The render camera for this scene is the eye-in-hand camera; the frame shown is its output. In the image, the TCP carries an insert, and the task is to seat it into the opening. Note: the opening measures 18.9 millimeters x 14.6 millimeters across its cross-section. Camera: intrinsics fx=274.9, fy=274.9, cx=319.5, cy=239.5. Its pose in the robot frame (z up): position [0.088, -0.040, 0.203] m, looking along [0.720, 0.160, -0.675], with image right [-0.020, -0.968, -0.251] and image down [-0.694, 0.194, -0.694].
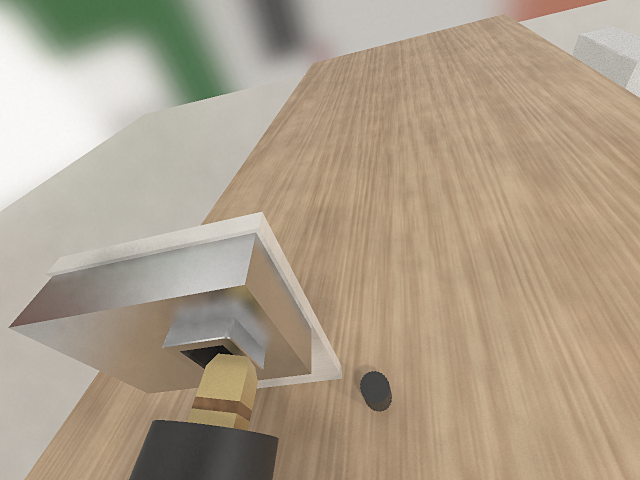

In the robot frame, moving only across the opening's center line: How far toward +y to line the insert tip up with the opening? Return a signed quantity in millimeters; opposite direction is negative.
10.7
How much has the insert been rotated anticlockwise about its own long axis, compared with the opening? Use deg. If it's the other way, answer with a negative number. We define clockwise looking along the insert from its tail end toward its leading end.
-14
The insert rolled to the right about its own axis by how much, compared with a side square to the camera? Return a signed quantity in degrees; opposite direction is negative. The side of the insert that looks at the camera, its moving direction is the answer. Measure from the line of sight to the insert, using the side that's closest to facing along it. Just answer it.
-18
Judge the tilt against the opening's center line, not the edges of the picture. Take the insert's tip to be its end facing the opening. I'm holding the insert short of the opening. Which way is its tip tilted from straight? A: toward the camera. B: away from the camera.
A
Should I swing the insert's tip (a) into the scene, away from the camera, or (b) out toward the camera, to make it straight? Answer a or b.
a
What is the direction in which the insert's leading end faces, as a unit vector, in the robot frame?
[0.99, -0.14, 0.08]
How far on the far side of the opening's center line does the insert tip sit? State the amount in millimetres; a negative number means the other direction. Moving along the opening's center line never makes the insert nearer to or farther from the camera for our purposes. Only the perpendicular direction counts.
-8.9
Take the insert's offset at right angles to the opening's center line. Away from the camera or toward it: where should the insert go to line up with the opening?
Away from it
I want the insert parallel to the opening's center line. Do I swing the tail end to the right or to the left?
Right
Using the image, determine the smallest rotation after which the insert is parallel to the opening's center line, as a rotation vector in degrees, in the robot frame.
[0, 5, 8]
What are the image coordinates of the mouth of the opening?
(216, 360)
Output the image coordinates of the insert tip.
(237, 360)
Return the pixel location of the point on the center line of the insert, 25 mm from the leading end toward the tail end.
(211, 455)
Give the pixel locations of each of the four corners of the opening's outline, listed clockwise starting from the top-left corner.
(182, 351), (221, 346), (246, 367), (211, 372)
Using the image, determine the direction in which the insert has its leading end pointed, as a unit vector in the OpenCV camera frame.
[0.09, -0.77, 0.63]
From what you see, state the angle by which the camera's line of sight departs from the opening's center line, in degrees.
68 deg
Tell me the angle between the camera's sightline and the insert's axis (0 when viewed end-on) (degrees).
77 deg
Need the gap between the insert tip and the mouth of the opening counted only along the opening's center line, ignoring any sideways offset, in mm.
3.0 mm
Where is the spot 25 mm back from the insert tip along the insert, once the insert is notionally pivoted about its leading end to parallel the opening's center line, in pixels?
(219, 454)
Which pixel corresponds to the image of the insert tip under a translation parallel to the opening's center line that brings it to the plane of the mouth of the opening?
(239, 352)
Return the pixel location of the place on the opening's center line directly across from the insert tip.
(214, 368)
